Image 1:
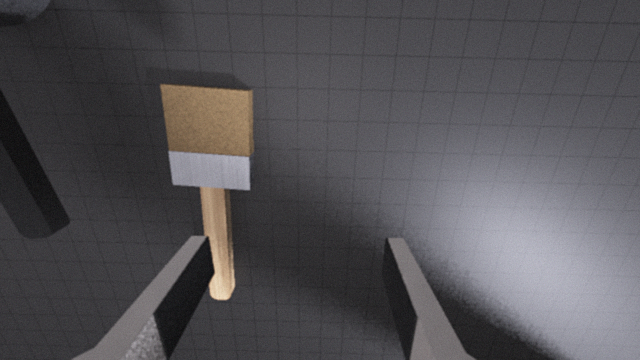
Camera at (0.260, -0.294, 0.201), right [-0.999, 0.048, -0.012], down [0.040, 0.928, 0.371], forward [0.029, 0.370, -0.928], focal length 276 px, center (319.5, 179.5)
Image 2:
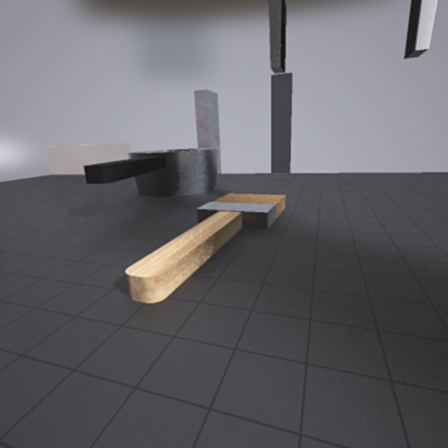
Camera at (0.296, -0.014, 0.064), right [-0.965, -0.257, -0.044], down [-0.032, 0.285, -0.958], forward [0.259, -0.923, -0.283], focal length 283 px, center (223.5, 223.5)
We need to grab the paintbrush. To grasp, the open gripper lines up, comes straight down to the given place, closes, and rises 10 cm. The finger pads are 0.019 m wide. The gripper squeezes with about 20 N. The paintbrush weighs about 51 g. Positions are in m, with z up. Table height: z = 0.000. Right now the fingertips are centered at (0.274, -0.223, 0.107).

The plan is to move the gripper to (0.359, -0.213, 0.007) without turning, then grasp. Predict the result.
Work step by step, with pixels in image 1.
Open fingertips: (154, 188) and (245, 189)
Their height above the table: 0.007 m
Way in: a finger hits the paintbrush at (243, 189).
Answer: A finger hits the paintbrush on the way in.
